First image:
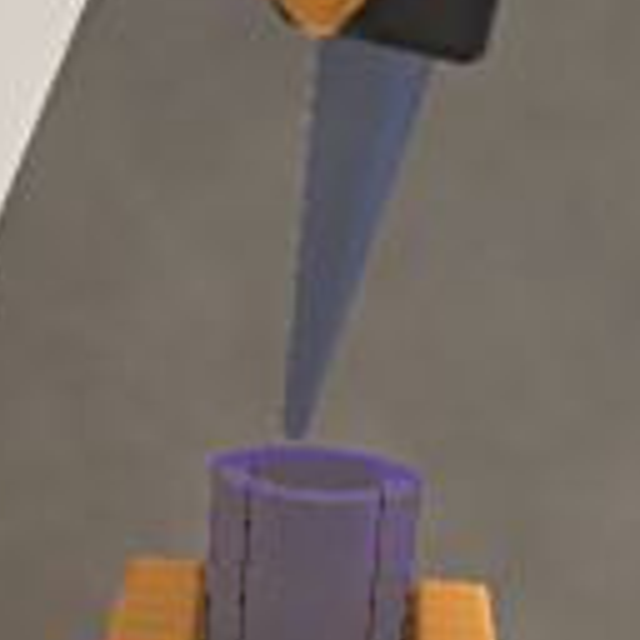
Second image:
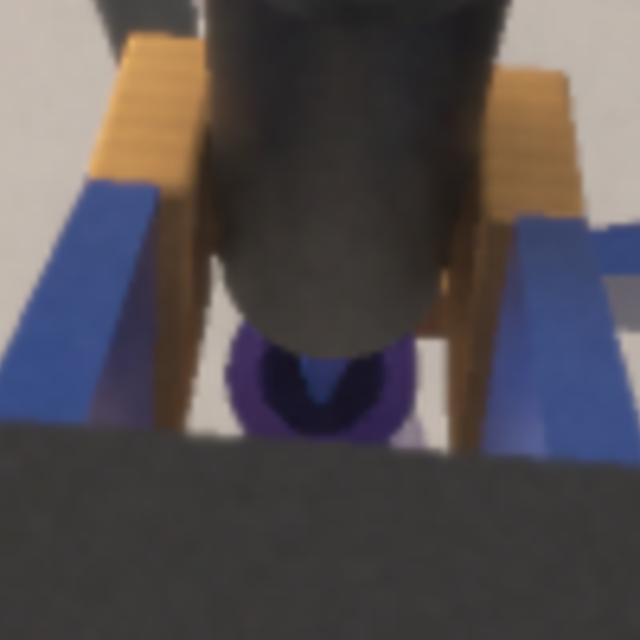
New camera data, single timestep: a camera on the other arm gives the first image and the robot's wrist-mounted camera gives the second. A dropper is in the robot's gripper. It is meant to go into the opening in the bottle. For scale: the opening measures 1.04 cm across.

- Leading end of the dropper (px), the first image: [292, 436]
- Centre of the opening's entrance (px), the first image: [318, 473]
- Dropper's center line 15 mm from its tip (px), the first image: [334, 237]
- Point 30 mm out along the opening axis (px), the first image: [352, 52]
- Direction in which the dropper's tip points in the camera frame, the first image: [-0.23, 0.91, 0.36]
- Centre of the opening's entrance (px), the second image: [322, 371]
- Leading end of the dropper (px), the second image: [321, 392]
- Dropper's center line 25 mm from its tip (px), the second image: [331, 274]
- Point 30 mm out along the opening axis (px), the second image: [309, 282]
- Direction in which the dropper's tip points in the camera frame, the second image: [-0.10, 0.48, 0.87]
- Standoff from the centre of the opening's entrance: 2.7 mm
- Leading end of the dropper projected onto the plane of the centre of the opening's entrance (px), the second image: [322, 398]
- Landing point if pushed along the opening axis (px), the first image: [289, 470]
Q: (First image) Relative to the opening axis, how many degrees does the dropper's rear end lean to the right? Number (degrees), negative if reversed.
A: 8
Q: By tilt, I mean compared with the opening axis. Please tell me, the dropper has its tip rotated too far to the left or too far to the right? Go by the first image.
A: Too far to the left.
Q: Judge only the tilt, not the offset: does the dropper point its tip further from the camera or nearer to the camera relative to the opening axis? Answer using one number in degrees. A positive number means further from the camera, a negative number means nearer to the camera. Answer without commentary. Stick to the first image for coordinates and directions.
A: 3
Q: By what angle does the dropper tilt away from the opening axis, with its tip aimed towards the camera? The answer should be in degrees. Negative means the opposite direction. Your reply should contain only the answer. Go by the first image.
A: -3
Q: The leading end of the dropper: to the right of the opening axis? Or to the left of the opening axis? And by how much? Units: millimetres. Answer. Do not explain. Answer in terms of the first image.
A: 2.2 mm left
